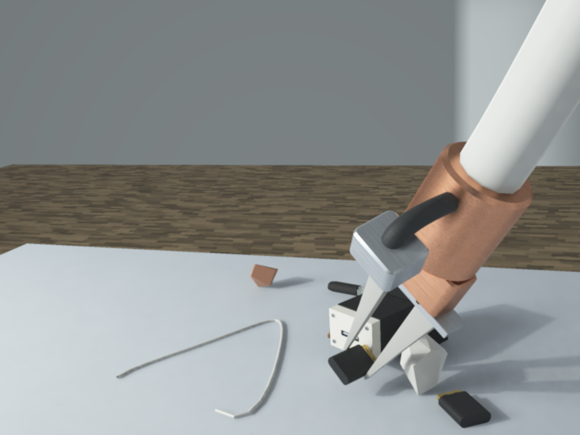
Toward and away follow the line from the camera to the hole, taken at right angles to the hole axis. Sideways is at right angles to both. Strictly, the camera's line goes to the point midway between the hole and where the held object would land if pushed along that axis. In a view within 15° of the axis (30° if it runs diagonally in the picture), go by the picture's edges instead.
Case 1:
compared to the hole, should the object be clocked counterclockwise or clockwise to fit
counterclockwise
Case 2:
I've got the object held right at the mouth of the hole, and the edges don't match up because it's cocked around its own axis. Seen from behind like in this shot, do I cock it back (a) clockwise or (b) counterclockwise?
b
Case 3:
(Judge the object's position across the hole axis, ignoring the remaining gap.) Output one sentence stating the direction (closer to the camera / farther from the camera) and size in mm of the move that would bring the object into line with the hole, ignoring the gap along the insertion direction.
Move it 17.8 mm farther from the camera.
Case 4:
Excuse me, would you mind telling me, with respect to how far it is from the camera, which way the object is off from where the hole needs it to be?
Too near the camera
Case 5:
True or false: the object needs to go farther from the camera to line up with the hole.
True
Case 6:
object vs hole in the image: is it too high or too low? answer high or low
low
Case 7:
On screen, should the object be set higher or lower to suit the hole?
higher
